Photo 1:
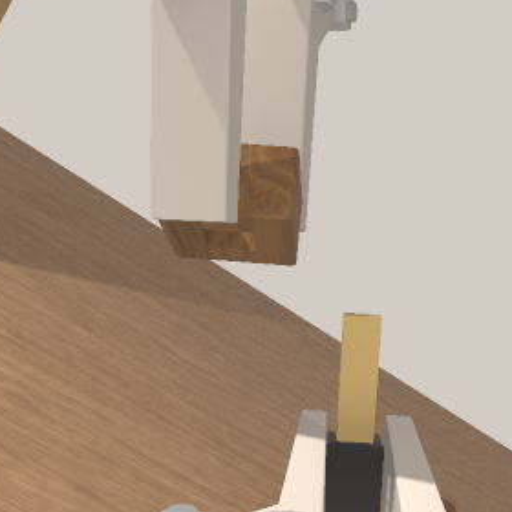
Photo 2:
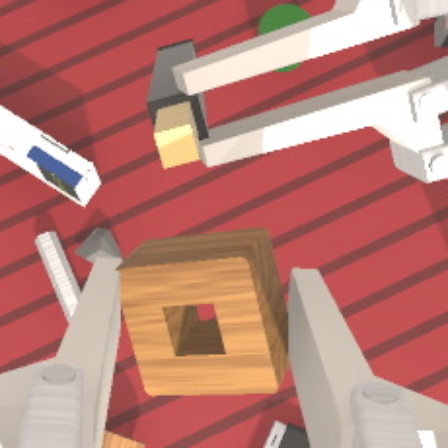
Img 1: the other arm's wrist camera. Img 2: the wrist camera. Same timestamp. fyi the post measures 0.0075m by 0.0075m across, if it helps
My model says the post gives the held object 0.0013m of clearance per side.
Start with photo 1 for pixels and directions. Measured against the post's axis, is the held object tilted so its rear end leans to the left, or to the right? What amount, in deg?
Right, 2.3 degrees

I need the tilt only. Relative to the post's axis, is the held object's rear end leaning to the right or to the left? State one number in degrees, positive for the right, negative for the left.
2.3

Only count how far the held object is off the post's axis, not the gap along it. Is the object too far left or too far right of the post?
left

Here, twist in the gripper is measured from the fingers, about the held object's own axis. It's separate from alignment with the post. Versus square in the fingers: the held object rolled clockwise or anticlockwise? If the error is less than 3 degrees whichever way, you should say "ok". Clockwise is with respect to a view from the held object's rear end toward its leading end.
Anticlockwise

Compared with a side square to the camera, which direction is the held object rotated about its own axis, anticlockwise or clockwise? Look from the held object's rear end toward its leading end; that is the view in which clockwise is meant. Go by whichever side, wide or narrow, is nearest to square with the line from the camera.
Clockwise

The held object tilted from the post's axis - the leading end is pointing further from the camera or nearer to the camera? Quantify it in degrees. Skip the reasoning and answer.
Nearer, 19.9 degrees

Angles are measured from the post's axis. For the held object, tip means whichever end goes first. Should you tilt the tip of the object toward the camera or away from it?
away
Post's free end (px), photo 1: x=362, y=314
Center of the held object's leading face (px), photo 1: x=229, y=240
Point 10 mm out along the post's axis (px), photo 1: x=365, y=265
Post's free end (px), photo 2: x=176, y=146
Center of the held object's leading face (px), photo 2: x=218, y=295
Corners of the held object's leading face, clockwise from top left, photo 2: x=141, y=239, x=268, y=225, x=297, y=353, x=173, y=358
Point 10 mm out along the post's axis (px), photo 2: x=176, y=159
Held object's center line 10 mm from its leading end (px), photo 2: x=201, y=319
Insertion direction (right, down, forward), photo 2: [0.05, -0.28, 0.96]
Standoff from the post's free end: 13.5 mm
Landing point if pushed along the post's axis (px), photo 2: x=215, y=269
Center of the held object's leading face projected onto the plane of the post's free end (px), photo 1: x=226, y=307

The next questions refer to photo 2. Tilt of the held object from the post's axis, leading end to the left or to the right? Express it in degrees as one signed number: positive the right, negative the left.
19.8

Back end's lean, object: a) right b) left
b
